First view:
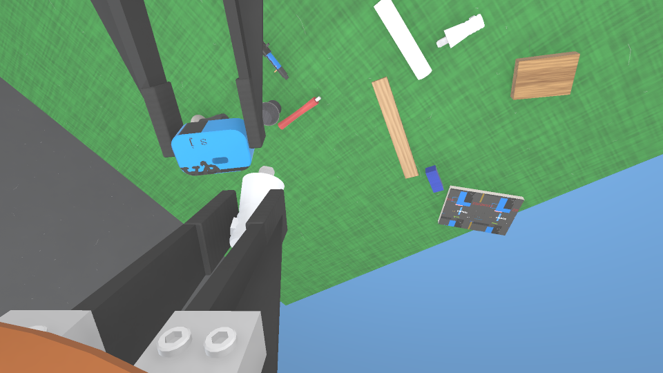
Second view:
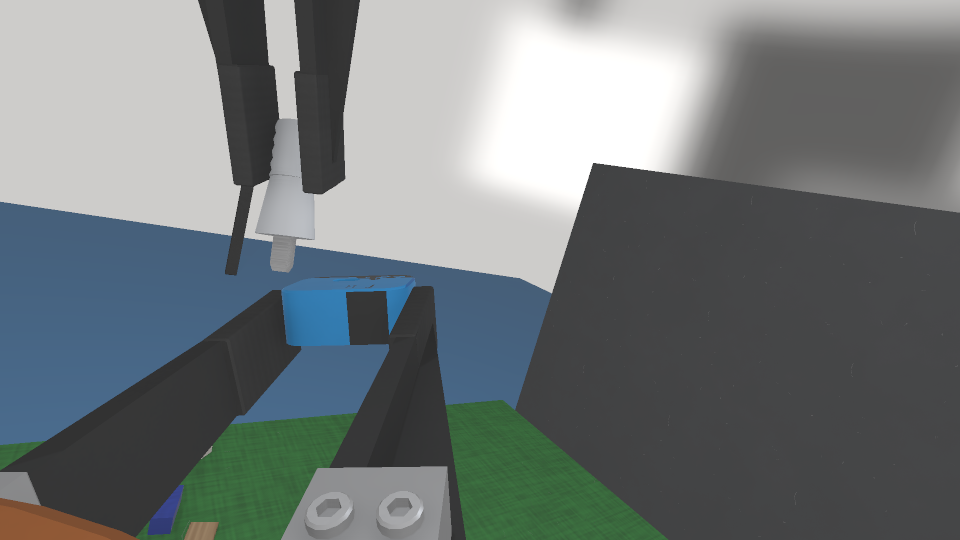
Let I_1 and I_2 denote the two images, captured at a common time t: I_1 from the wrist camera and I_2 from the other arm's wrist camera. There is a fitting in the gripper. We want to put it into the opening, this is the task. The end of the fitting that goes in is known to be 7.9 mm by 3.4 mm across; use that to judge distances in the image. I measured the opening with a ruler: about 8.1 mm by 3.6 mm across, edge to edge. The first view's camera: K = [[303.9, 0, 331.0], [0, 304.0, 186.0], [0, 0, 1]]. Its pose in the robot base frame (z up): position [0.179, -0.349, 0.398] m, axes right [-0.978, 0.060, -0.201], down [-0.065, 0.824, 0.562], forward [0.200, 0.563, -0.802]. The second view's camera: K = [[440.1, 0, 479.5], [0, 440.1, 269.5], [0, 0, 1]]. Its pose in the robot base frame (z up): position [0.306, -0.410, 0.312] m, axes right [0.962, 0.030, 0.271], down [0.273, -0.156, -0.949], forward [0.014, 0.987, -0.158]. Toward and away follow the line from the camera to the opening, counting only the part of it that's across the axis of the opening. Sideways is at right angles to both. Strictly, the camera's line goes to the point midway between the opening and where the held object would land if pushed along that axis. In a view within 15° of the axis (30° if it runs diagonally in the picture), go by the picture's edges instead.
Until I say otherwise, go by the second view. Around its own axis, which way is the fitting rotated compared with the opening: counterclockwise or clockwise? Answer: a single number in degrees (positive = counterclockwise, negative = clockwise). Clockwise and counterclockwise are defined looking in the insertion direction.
-16.1

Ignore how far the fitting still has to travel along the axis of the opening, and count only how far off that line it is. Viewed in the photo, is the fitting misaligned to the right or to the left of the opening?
Left

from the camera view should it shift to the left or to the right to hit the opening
to the right

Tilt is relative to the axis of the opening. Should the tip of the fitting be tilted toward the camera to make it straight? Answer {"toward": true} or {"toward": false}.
{"toward": false}

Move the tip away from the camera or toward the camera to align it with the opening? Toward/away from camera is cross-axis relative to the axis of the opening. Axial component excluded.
toward

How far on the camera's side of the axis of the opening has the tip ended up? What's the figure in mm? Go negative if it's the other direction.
-14.7

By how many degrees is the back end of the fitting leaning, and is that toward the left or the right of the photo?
11.4°, toward the right.

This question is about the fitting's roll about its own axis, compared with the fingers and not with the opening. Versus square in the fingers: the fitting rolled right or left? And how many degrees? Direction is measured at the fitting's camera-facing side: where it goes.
left, 16.0 degrees
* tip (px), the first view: (267, 168)
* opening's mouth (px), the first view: (220, 160)
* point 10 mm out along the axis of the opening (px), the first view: (216, 170)
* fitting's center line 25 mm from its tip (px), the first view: (258, 203)
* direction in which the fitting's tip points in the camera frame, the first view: [0.03, -0.70, 0.71]
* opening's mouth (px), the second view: (346, 279)
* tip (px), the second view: (280, 271)
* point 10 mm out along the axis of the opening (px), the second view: (343, 248)
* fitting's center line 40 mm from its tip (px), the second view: (295, 151)
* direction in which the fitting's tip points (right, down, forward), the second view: [-0.12, 0.99, -0.02]
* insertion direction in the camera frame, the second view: [0.03, 0.99, 0.15]
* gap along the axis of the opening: 2.4 mm
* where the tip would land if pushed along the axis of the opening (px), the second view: (281, 278)
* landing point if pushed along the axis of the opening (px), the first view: (268, 165)
